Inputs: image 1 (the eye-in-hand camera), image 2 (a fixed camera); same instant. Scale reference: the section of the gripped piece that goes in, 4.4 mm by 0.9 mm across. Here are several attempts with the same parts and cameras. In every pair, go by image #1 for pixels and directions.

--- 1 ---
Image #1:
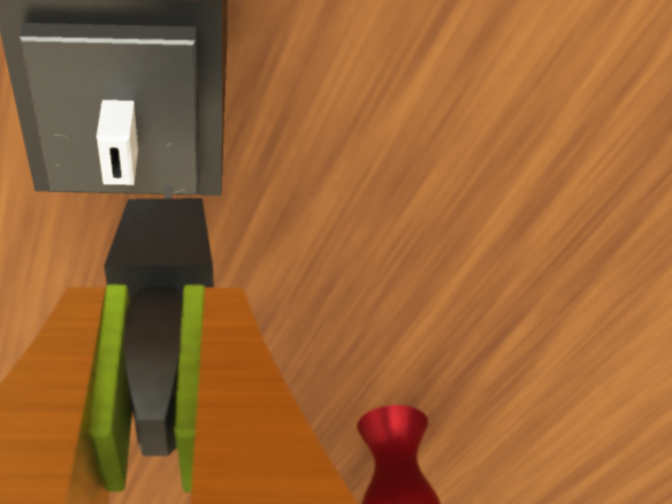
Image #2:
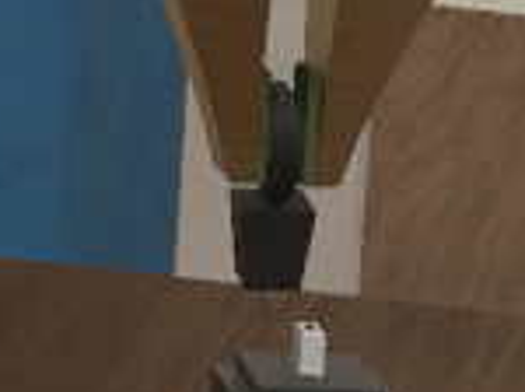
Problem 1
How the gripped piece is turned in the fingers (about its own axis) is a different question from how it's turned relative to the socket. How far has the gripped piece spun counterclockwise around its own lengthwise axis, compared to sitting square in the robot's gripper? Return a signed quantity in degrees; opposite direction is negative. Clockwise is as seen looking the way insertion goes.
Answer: 0

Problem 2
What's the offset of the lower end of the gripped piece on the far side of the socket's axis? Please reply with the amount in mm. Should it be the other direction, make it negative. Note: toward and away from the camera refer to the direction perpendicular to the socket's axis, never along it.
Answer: 4.1

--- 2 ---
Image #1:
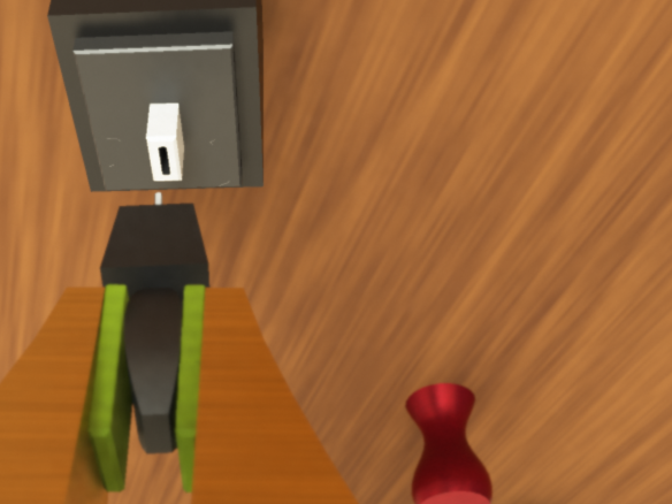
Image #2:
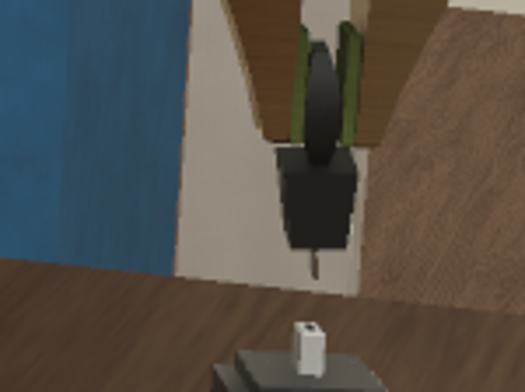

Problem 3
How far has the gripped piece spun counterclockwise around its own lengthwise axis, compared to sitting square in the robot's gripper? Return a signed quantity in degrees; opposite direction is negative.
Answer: 0

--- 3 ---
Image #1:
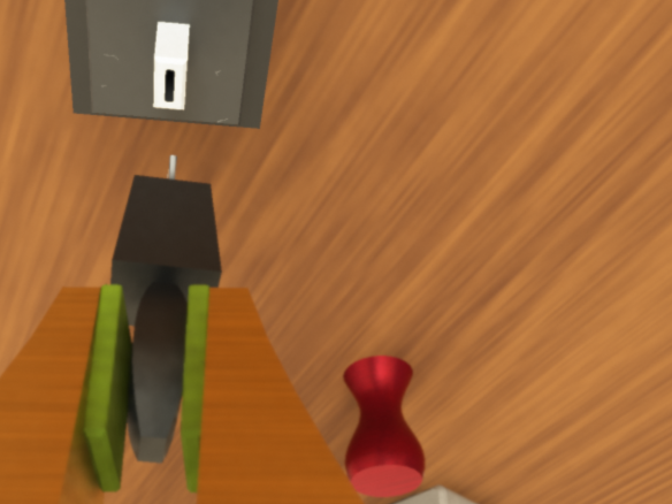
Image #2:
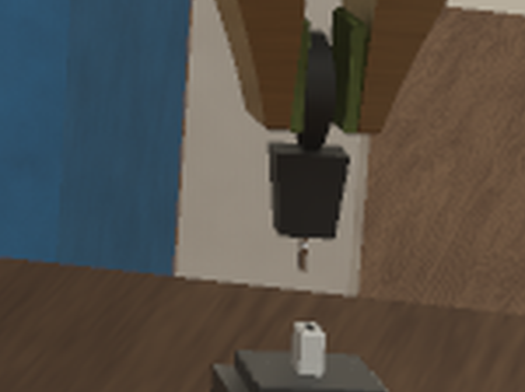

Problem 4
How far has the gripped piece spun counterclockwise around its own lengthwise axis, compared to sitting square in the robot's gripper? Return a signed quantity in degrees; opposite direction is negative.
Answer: -9

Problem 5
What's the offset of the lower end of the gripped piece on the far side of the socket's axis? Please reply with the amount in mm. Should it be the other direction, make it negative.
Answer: 5.3

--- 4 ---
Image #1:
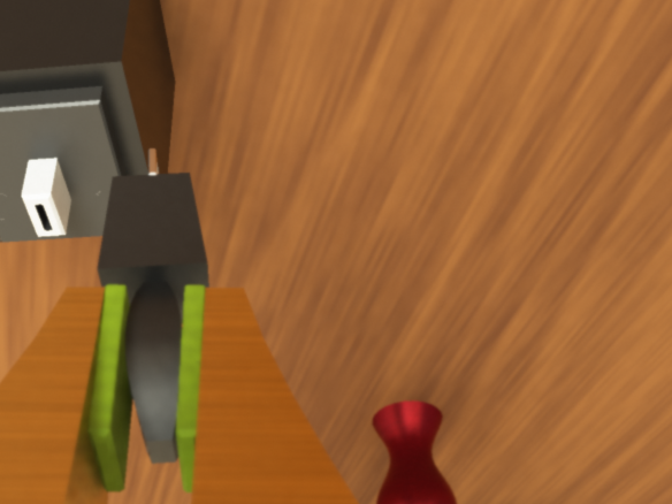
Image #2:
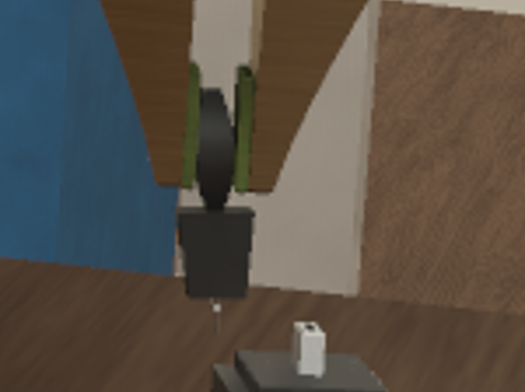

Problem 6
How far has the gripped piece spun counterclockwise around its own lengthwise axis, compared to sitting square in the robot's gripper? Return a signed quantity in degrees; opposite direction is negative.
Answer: 0

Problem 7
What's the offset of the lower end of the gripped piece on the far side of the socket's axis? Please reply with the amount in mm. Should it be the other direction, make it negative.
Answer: -13.0

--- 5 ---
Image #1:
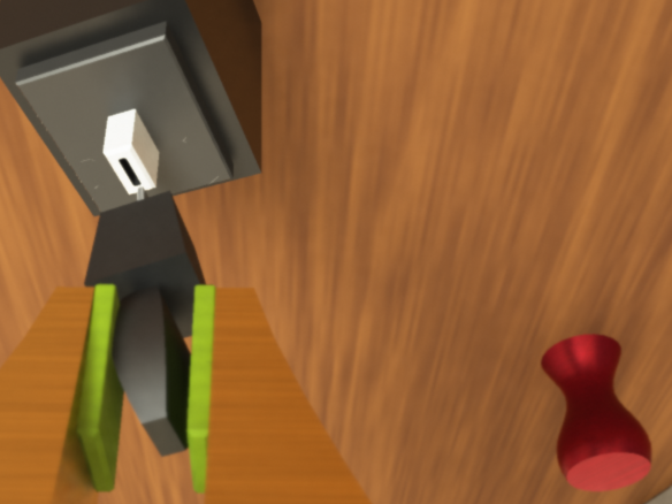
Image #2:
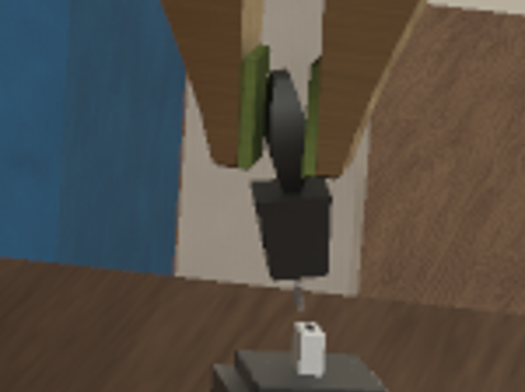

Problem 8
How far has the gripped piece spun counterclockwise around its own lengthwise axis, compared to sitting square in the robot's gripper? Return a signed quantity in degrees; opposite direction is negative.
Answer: 16

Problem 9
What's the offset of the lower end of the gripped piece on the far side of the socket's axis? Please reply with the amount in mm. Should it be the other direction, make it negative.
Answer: 1.5

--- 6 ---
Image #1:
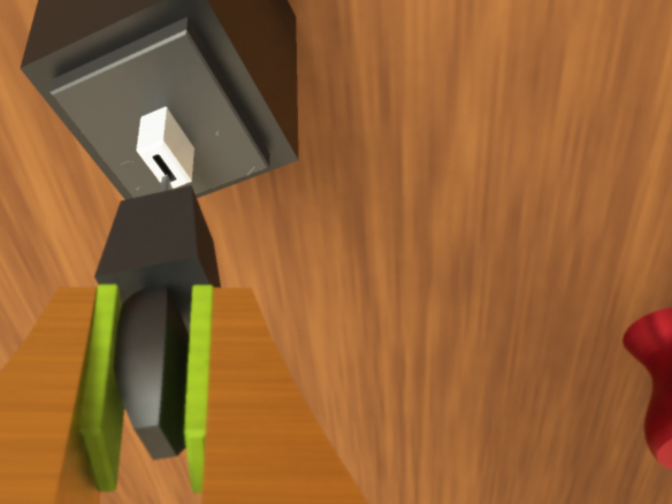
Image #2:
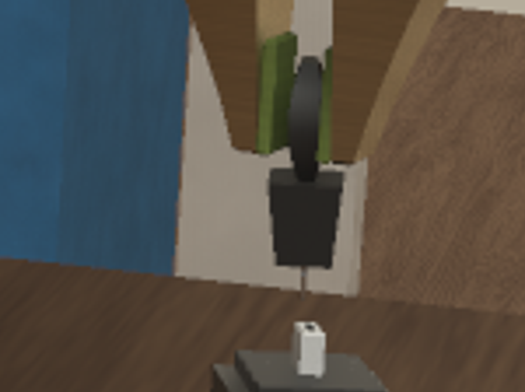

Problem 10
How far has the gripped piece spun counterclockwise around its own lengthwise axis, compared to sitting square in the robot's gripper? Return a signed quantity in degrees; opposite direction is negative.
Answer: 15

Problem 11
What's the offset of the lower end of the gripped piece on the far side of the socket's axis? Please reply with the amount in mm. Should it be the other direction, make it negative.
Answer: -1.2
